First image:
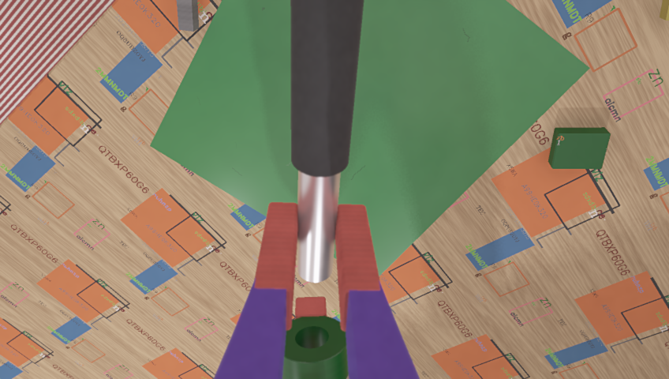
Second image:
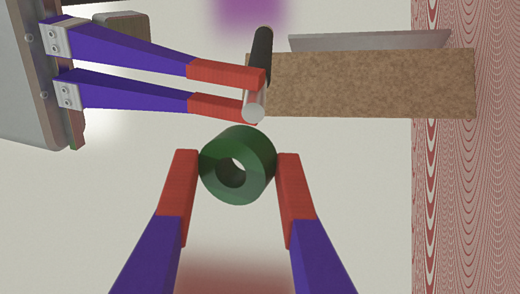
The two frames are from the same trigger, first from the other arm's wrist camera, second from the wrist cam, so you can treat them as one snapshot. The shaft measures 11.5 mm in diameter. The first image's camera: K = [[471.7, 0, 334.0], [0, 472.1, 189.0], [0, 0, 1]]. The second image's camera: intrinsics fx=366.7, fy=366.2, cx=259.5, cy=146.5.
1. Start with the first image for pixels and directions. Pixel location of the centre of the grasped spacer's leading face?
x=311, y=336
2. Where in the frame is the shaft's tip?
x=314, y=268
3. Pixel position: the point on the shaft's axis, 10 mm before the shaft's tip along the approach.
x=314, y=287
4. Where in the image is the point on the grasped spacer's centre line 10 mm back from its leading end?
x=313, y=358
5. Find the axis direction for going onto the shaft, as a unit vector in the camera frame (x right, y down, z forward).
[0.06, -0.76, -0.64]
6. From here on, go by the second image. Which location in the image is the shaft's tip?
x=253, y=113
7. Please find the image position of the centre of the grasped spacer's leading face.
x=245, y=156
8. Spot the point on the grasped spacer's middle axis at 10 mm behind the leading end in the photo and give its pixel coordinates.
x=235, y=167
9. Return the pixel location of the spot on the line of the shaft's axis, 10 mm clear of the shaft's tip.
x=251, y=122
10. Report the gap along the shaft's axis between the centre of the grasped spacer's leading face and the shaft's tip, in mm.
38.9 mm
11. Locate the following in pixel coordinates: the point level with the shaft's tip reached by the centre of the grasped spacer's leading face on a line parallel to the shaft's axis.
x=252, y=113
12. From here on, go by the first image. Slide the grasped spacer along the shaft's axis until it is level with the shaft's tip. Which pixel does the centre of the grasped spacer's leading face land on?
x=315, y=269
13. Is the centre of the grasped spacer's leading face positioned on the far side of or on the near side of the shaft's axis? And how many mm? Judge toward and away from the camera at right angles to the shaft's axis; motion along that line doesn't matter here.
near side, 0.4 mm
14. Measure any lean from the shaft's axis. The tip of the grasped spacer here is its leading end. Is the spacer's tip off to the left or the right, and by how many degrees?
The left, 6°
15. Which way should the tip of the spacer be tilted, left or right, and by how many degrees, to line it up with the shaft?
Right, 6 degrees
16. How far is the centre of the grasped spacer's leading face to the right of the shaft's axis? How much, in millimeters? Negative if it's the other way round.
0.1
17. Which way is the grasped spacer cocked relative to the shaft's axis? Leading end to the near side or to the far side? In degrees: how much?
far side, 19°
